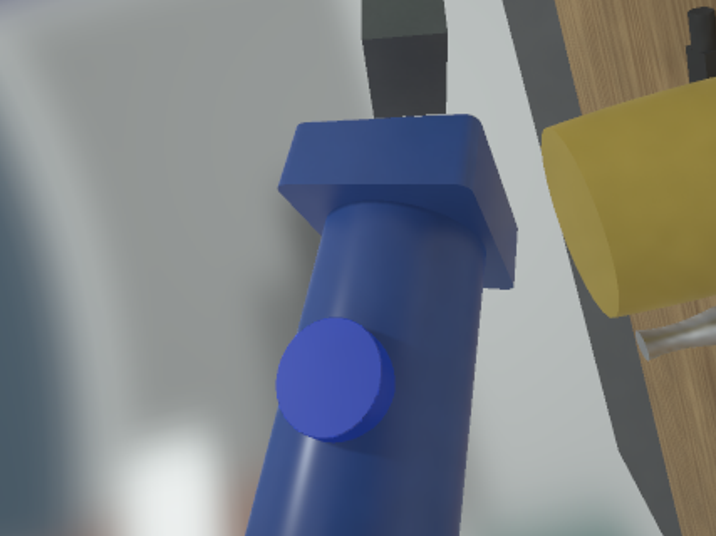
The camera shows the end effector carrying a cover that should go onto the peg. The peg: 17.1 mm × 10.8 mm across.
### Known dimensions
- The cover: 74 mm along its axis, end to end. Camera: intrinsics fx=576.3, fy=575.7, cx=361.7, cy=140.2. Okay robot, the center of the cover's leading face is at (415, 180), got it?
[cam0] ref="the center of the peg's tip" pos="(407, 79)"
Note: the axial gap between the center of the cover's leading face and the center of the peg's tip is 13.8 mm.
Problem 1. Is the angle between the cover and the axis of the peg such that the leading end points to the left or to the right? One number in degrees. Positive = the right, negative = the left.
12

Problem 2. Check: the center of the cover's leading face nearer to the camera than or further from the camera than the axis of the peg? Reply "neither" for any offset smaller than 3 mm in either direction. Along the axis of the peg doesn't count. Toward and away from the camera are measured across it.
Further

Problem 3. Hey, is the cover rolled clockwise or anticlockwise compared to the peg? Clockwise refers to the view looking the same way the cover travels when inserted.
Anticlockwise

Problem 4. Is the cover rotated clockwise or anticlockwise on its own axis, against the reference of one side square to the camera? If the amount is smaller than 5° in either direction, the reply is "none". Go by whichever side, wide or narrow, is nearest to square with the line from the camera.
Anticlockwise

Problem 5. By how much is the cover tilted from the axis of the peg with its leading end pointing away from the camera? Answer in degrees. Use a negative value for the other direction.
-1

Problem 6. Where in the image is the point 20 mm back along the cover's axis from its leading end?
(388, 336)

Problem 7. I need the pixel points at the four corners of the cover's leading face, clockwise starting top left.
(292, 121), (478, 111), (519, 231), (374, 226)

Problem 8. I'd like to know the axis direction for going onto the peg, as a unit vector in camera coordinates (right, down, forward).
[-0.01, -0.83, 0.56]

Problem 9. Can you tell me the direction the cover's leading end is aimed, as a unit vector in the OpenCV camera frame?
[0.20, -0.83, 0.52]

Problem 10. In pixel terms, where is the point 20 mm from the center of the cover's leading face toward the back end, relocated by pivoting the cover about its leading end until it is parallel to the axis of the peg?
(426, 338)

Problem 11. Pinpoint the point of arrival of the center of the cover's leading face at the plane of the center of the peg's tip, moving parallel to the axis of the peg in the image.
(409, 96)
